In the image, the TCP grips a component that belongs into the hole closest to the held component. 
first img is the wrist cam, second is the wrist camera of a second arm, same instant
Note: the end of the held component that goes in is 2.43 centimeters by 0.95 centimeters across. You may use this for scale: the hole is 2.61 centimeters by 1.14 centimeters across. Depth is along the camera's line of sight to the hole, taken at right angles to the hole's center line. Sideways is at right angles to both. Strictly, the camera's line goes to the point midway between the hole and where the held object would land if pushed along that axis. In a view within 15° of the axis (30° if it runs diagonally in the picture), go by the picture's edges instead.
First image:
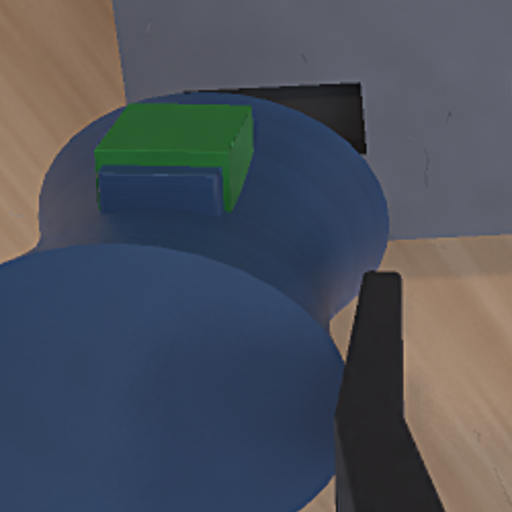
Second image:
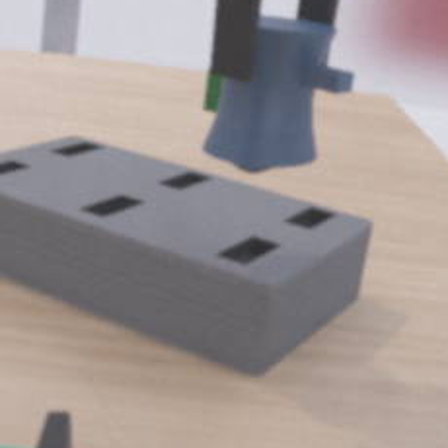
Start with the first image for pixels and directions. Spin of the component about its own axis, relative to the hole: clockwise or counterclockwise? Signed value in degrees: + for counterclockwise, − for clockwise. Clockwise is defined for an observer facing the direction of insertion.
-4.3
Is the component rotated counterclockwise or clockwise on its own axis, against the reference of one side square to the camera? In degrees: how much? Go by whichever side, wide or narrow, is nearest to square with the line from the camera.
24.8° counterclockwise
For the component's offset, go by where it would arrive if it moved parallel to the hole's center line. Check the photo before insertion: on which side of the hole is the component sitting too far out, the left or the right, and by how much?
The left, 2.1 mm
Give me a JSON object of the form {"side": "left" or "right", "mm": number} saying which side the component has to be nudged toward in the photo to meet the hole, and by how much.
{"side": "right", "mm": 2.1}
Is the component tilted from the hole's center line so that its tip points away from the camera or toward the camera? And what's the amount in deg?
0.0°
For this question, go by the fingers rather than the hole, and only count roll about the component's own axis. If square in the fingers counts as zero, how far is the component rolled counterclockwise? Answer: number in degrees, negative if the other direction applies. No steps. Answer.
0.0
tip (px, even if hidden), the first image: (223, 200)
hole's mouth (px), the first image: (275, 123)
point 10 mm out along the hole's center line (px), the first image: (264, 148)
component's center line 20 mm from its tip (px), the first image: (189, 273)
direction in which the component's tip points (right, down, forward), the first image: [0.00, -0.29, 0.96]
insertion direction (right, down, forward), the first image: [0.00, -0.29, 0.96]
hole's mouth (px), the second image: (249, 250)
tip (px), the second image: (257, 169)
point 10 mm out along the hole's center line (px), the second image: (253, 221)
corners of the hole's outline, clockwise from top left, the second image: (214, 255), (253, 235), (282, 245), (245, 265)
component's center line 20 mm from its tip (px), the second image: (266, 108)
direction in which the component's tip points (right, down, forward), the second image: [-0.12, 0.93, 0.36]
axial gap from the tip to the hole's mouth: 27.9 mm
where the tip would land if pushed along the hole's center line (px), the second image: (245, 251)
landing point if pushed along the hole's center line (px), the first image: (260, 121)
